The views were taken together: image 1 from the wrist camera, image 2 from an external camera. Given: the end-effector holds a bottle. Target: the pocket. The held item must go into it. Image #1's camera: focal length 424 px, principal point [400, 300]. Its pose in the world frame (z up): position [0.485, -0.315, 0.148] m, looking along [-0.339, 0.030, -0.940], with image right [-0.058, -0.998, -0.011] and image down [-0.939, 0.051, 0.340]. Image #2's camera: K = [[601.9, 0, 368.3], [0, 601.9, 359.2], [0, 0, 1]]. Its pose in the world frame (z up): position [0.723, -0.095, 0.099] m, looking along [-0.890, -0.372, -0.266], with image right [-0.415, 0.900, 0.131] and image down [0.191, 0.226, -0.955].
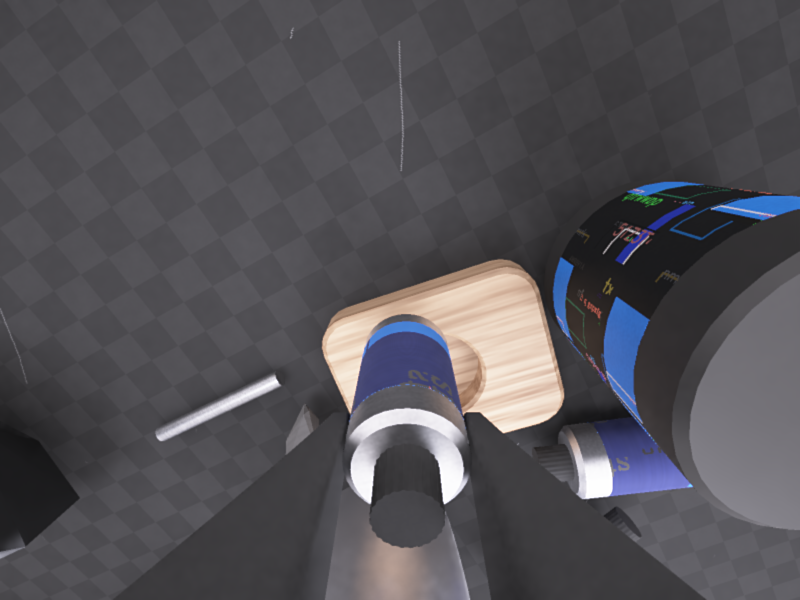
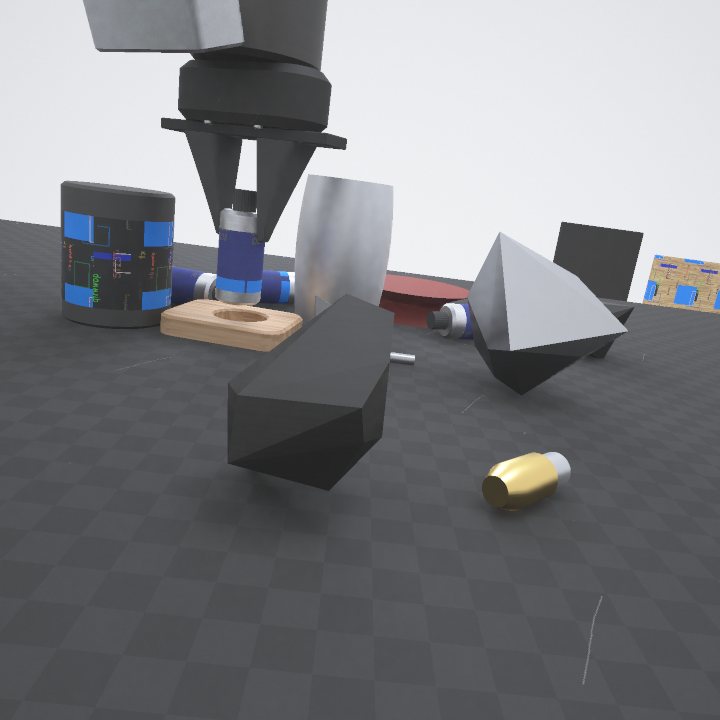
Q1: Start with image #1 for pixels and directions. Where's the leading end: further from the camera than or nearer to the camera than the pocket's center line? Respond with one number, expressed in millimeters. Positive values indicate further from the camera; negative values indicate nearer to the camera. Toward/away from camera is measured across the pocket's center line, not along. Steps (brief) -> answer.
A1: Image #1: leading end at [406, 350], pocket at [435, 378]
Image #2: leading end at [237, 301], pocket at [240, 315]
Let g be the gap along the axis, d the offset away from image #1's camera, and s the offset to the right in image #1
s ≈ -9.3 mm
In image #1 it looks -9.9 mm out along the axis: 0.51 g + 0.86 d + 0.05 s = -9.9
In image #2 it looks 8.0 mm out along the axis: 0.98 g + 0.18 d + 0.12 s = 8.0
Solving: g = 12.7 mm, d = -18.5 mm
=> -18.5
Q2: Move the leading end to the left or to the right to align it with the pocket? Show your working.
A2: Leading end at [406, 350], pocket at [435, 378]
Gap along the axis ≈ 12.7 mm
Pushed straight in, it lands at [406, 333]
Its miss has a component of 26.2 px to the left
Scale that way ≈ 2.81 px/mm
Offset = 26.2 / 2.81 = 9.3 mm
=> Right
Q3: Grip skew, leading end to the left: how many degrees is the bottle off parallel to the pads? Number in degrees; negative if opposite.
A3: 0
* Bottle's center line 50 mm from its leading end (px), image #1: [406, 457]
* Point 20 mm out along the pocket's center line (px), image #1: [440, 410]
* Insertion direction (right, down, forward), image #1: [0.01, -0.34, 0.94]
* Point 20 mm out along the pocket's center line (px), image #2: [243, 284]
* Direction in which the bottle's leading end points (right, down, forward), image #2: [-0.13, 0.96, 0.27]
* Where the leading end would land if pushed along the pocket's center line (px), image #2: [236, 321]
